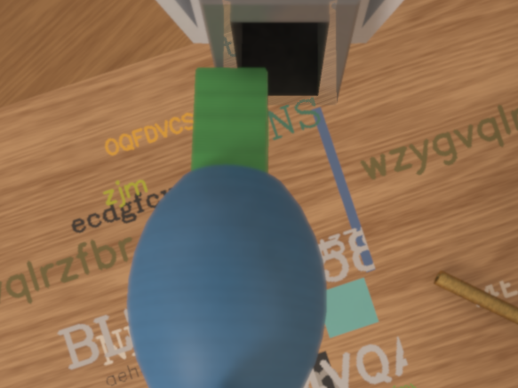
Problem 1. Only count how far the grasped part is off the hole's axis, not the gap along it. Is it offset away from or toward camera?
Away
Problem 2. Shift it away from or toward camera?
Toward
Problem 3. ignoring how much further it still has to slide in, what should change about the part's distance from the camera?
make it closer
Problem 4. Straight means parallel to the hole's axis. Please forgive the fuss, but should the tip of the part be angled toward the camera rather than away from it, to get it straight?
Yes
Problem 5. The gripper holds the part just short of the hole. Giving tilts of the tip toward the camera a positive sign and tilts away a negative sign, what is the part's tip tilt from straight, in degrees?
-4.3°
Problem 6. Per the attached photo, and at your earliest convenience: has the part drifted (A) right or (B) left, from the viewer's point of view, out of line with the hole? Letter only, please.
B
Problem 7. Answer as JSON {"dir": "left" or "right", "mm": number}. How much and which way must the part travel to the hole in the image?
{"dir": "right", "mm": 7}
